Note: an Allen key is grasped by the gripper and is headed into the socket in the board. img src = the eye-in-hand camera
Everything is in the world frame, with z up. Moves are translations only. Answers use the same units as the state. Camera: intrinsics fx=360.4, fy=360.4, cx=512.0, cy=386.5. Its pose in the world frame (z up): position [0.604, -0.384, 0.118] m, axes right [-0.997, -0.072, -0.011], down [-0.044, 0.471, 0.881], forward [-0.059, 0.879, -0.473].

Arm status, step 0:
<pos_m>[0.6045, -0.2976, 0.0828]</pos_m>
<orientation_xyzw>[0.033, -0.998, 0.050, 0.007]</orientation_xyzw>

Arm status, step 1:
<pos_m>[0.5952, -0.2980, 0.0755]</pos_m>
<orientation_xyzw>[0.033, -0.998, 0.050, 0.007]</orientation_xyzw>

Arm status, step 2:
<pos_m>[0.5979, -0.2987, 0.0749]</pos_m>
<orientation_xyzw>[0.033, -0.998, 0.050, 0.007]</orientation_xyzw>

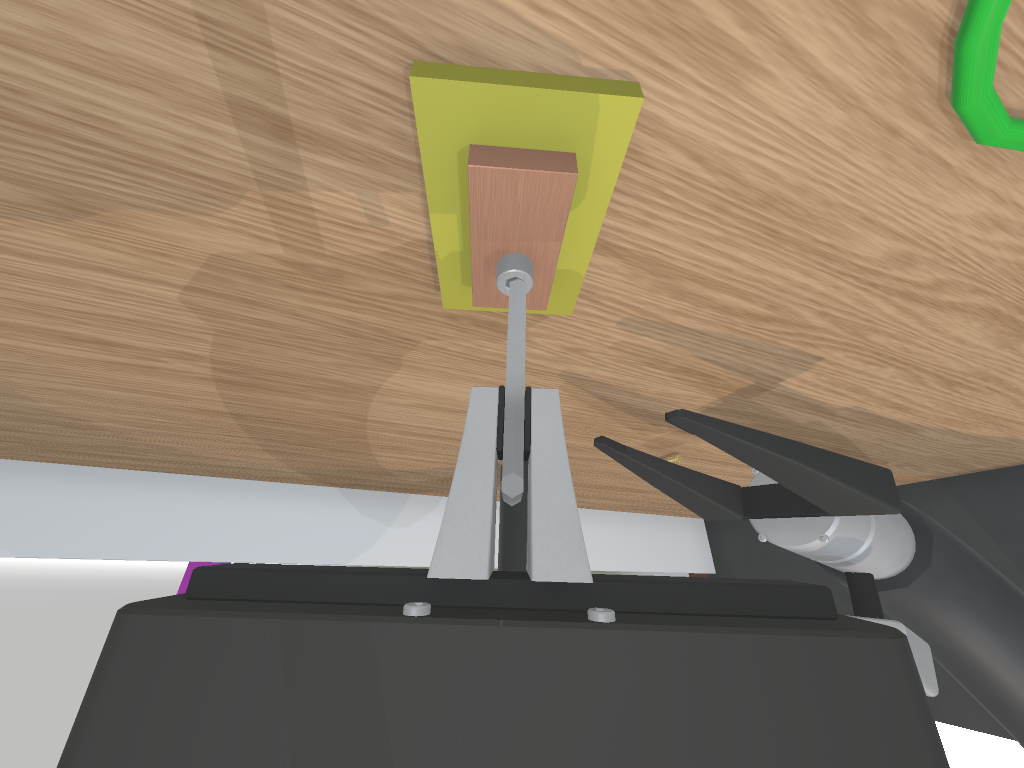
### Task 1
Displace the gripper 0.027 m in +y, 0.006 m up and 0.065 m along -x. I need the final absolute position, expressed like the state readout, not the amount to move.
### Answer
[0.5329, -0.2717, 0.0809]
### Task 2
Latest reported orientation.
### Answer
[0.033, -0.998, 0.050, 0.007]
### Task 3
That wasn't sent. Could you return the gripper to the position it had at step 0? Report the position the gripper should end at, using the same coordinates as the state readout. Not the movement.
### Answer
[0.6045, -0.2976, 0.0828]
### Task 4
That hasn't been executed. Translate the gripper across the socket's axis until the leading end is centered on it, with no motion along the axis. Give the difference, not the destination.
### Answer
[0.0003, 0.0101, 0.0000]
